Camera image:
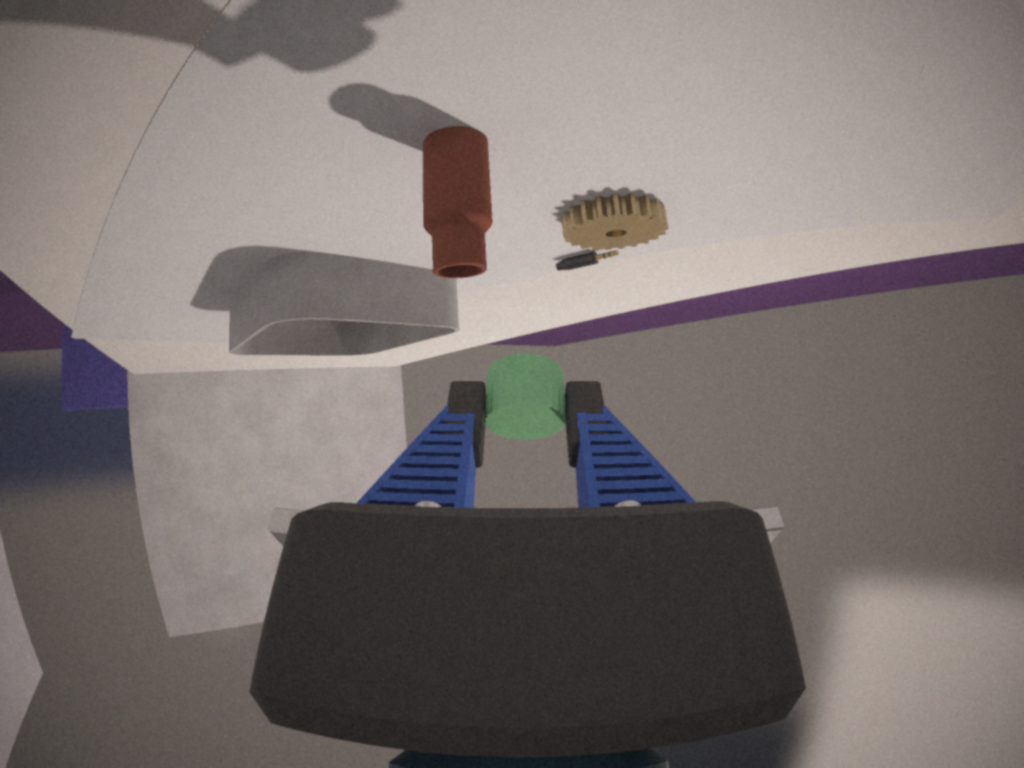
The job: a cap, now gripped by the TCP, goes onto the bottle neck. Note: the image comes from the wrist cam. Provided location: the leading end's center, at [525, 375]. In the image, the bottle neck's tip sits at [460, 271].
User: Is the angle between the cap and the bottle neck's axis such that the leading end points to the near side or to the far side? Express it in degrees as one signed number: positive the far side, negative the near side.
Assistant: 30
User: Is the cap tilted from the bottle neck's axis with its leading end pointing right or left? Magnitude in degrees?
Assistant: 5 degrees right
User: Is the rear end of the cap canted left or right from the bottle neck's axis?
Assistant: left
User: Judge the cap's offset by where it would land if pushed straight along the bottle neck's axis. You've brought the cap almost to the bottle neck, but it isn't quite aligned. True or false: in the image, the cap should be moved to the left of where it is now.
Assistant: True
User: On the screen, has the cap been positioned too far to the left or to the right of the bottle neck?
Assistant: It has been positioned too far to the right.
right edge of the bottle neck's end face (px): [487, 269]
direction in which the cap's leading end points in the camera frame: [0.00, -0.86, 0.52]
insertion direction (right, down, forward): [-0.07, -1.00, 0.02]
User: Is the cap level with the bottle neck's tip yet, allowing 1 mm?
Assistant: no
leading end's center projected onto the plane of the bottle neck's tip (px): [517, 267]
